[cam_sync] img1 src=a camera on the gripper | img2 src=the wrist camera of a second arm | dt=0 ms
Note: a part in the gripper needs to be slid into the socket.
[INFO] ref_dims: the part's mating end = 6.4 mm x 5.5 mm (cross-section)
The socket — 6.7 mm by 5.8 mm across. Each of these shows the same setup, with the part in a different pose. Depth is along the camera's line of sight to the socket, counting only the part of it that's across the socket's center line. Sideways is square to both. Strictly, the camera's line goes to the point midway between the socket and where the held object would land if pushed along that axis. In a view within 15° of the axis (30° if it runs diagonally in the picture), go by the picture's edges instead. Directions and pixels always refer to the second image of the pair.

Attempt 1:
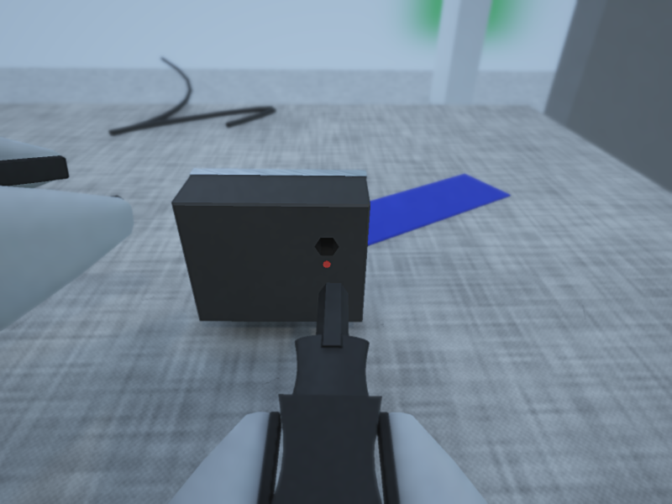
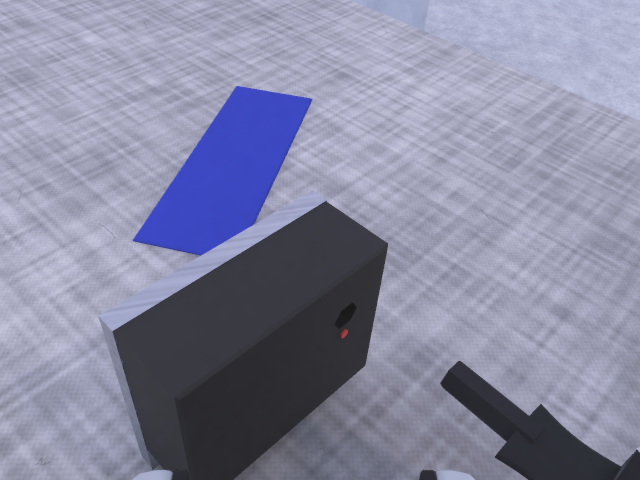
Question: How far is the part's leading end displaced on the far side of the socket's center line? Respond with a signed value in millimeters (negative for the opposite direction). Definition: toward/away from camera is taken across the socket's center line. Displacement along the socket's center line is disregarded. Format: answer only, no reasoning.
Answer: -2.2

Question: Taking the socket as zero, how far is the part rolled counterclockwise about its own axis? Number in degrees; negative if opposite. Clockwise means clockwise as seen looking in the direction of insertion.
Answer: 0.0
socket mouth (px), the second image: (345, 315)

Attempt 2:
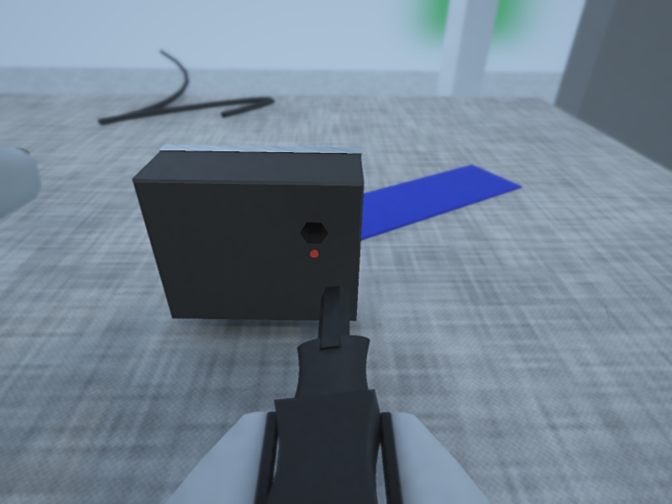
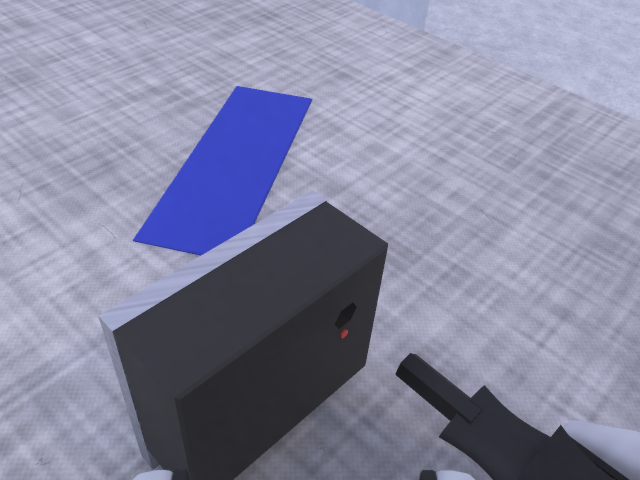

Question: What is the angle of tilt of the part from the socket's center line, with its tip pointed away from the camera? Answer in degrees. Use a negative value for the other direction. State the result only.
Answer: +0.6

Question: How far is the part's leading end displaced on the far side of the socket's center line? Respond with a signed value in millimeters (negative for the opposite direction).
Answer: +9.6

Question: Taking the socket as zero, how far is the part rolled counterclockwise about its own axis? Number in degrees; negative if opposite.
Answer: +12.2
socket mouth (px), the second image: (345, 315)

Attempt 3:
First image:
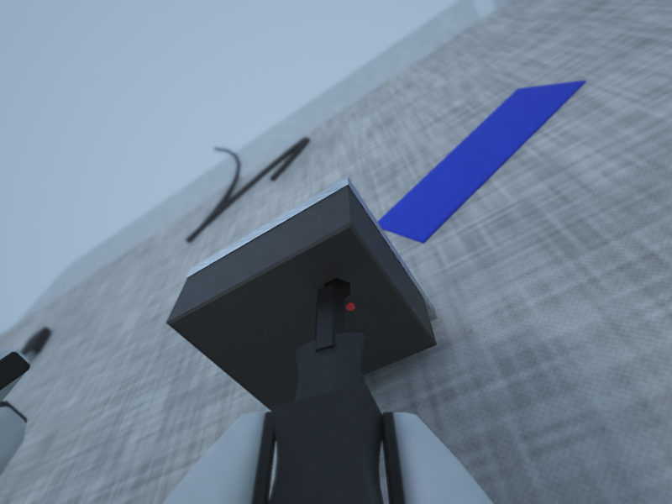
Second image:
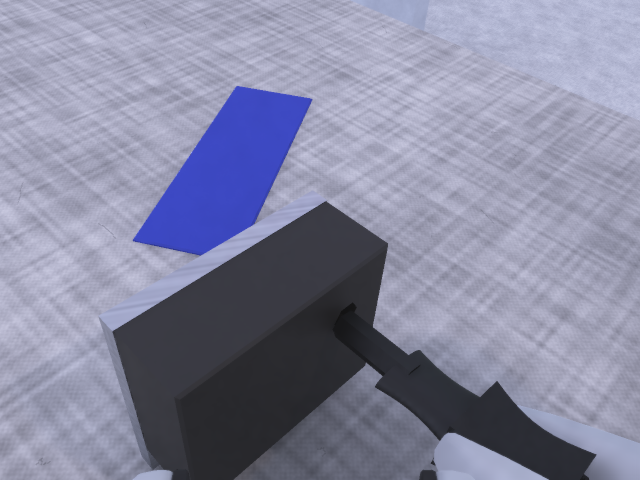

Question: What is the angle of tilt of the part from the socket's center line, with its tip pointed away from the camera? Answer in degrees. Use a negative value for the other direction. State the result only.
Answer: 0.0

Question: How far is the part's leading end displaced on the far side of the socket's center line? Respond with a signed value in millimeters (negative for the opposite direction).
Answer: -1.0

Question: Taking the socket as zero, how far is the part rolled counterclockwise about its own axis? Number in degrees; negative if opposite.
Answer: -11.5
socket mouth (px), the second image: (345, 315)

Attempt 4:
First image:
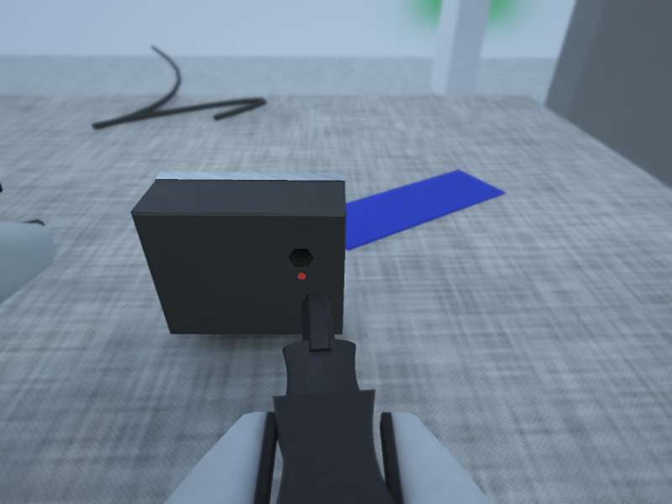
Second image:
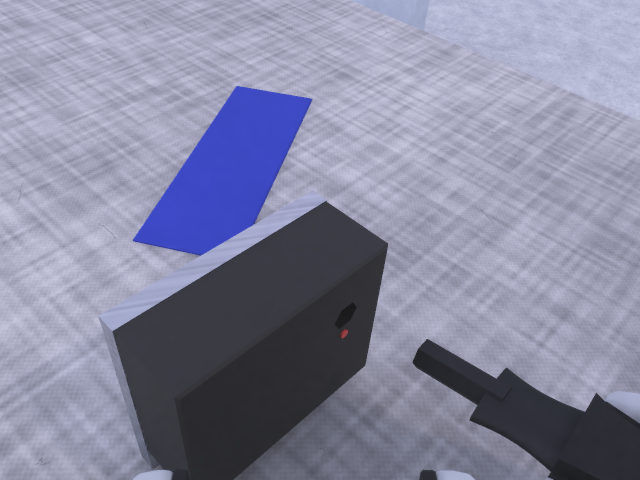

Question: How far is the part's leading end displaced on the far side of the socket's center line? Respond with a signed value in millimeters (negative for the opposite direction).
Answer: +2.6

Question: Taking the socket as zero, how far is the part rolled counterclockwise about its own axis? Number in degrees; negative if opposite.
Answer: -0.1
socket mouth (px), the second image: (345, 315)

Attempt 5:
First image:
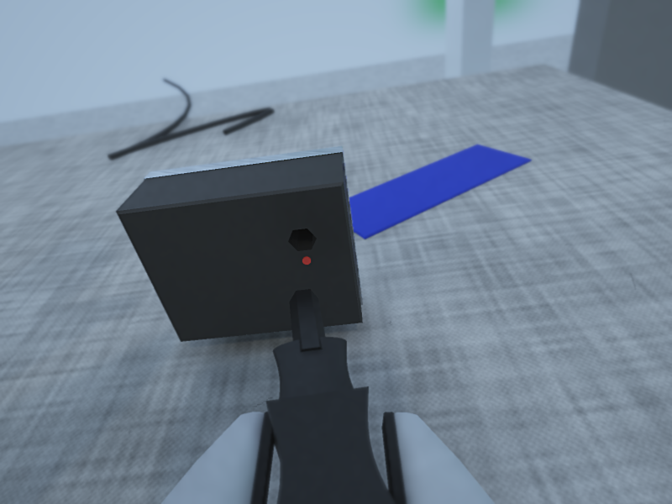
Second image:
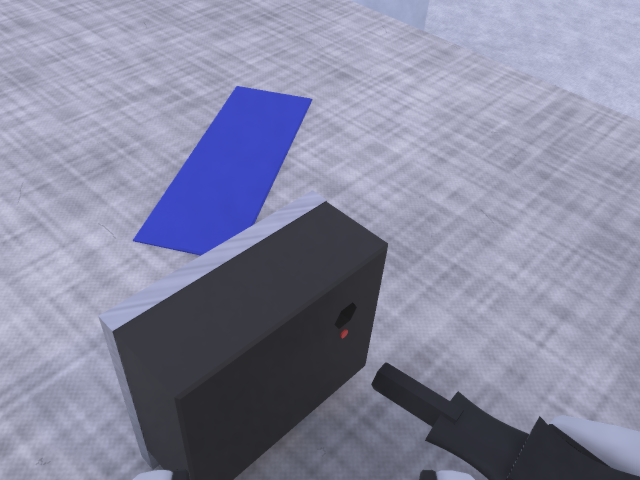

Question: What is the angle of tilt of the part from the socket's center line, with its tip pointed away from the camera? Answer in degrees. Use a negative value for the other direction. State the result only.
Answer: -4.2

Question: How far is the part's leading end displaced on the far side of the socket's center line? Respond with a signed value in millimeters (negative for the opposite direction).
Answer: +6.9

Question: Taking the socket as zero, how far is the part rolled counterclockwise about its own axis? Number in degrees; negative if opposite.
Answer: -6.6
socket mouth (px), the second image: (345, 315)

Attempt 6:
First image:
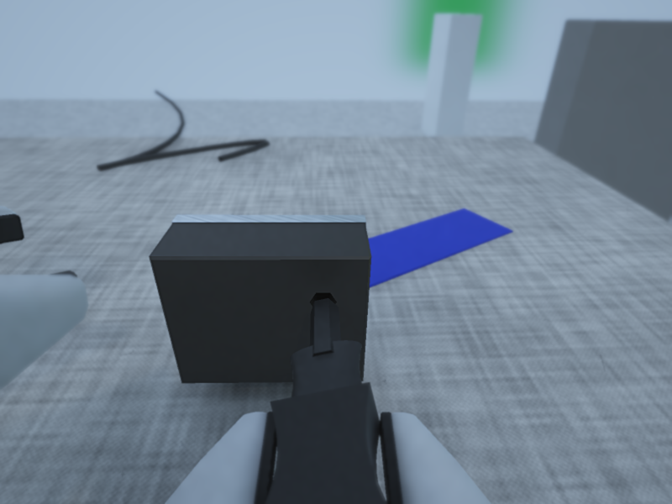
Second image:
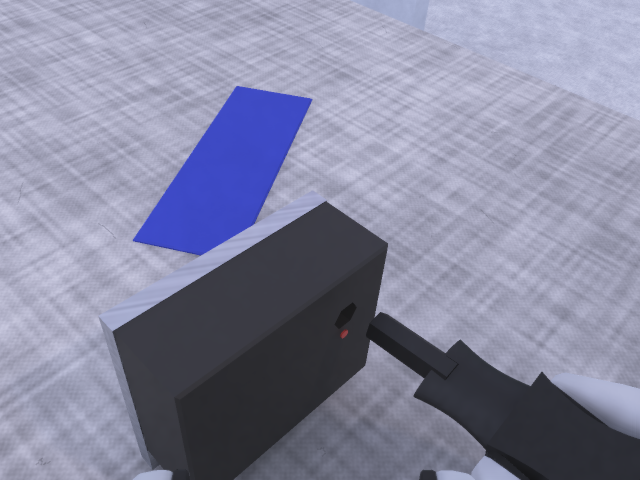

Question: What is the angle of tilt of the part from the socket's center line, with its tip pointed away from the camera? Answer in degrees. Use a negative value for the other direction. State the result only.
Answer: +2.6

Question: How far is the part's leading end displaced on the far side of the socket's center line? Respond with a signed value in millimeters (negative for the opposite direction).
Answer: -2.8

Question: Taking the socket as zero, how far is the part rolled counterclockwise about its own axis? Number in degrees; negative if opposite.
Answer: +13.2
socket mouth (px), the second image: (345, 315)
